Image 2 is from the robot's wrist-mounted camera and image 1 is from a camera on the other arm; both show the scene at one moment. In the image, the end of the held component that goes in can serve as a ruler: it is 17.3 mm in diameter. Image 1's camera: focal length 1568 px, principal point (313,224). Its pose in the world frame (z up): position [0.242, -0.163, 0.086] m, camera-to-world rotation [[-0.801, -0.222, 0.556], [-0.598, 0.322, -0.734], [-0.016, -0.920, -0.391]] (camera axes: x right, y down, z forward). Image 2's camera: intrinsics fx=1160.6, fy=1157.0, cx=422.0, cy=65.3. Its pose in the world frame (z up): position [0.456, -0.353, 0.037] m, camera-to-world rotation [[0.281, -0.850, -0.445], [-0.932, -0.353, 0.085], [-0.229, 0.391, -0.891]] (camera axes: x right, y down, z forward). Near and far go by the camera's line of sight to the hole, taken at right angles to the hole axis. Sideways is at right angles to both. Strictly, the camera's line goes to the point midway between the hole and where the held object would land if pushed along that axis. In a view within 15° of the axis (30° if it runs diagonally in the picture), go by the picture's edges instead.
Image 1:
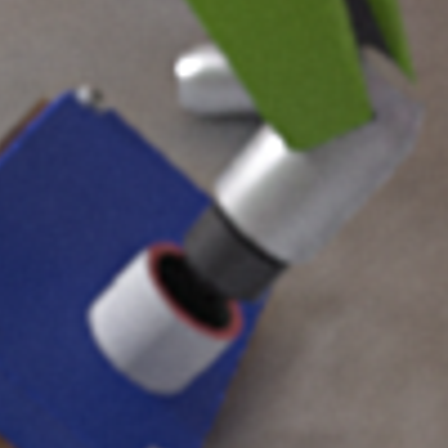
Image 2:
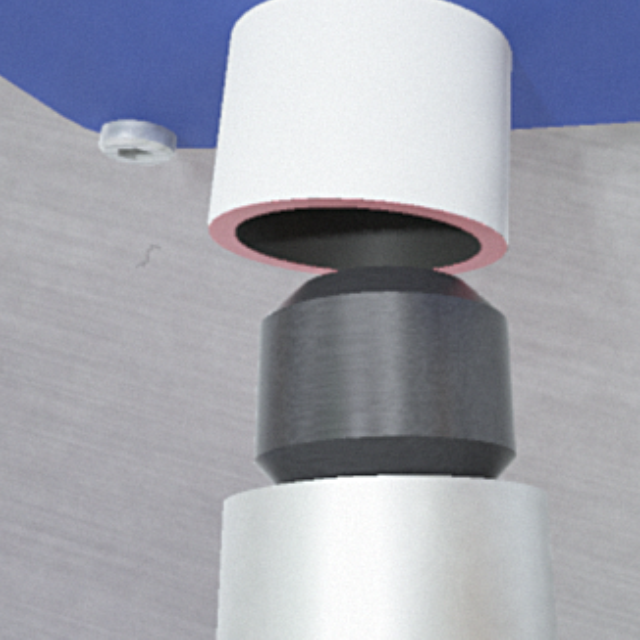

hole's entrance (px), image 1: (194,291)
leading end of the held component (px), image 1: (213,277)
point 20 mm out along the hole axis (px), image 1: (269,217)
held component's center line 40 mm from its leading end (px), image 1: (363,110)
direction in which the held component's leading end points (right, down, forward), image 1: [-0.64, 0.70, 0.32]
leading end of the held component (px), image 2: (383,292)
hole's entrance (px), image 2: (358,242)
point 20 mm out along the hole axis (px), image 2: (337,542)
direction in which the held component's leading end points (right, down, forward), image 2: [-0.03, -0.88, 0.47]
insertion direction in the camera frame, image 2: [0.05, -0.91, 0.41]
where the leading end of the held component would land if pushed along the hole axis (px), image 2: (386,244)
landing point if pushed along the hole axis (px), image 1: (200,289)

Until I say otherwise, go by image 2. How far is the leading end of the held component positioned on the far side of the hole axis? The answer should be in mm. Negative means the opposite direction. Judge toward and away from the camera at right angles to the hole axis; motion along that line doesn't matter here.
0.1

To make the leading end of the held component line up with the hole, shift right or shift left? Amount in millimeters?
left, 2.0 mm

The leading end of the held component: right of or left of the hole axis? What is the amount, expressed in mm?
right, 2.0 mm

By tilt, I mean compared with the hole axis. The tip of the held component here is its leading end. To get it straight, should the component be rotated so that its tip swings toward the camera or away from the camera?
Toward the camera

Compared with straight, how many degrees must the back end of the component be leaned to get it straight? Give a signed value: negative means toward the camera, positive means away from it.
+4.3°

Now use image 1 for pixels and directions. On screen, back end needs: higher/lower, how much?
Lower, 3.4°

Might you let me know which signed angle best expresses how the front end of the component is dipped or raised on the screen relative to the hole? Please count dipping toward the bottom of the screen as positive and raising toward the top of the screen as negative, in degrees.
+3.4°
